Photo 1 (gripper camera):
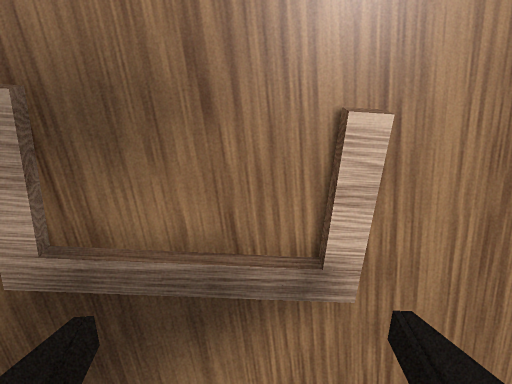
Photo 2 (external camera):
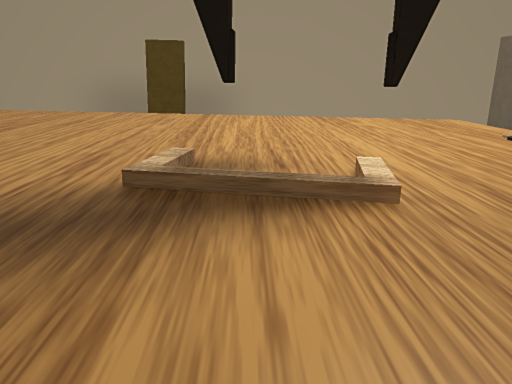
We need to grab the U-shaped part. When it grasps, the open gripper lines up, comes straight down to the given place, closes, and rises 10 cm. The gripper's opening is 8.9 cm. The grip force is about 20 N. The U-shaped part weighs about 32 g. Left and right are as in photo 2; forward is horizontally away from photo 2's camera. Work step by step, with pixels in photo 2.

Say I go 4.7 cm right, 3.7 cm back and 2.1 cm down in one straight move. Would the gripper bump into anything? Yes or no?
Path of the gripper's tip: (308, 84) to (406, 128)
Height above the table: 6.1 cm to 4.1 cm
Nothing is in the way.
Answer: No
